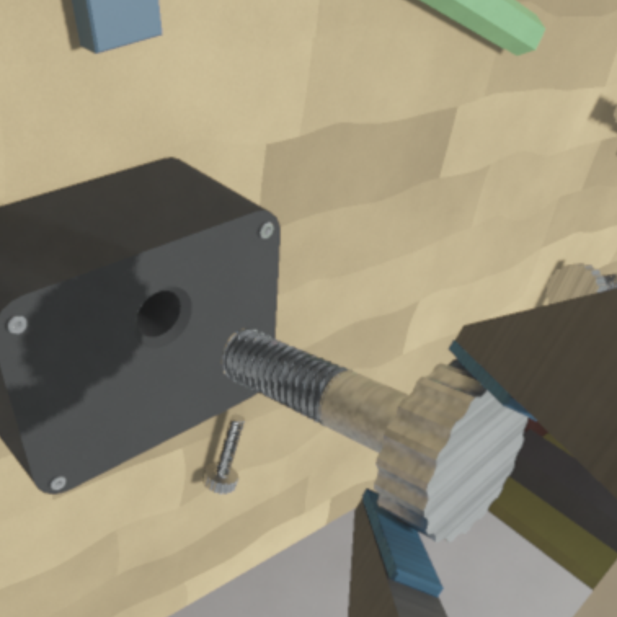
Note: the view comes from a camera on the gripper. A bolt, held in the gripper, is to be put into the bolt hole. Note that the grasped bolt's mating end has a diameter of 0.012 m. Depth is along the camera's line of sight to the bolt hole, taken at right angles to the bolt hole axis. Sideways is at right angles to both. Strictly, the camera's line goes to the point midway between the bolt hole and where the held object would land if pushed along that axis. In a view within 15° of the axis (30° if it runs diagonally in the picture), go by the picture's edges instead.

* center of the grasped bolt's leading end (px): [240, 353]
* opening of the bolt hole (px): [163, 318]
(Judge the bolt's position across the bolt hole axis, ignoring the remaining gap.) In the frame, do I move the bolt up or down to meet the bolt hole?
down
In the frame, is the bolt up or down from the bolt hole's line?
It's up from the line in the frame.
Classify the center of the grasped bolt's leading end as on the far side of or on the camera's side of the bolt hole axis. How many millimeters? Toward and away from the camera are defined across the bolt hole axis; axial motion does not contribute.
3 mm to the camera's side
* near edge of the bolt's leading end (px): [226, 341]
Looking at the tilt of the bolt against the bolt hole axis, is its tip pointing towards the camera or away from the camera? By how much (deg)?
6 deg away
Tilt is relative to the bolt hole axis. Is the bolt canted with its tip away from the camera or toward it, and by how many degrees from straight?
Tip away from the camera, 6°
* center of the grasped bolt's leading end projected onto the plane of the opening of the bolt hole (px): [169, 296]
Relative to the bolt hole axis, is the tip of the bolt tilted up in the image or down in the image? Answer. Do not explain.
down
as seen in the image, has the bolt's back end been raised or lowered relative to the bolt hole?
it's been raised.
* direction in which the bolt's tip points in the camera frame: [-0.66, -0.37, 0.65]
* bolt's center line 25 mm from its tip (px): [327, 393]
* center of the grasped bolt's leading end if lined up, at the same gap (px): [233, 376]
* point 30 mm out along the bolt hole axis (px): [239, 381]
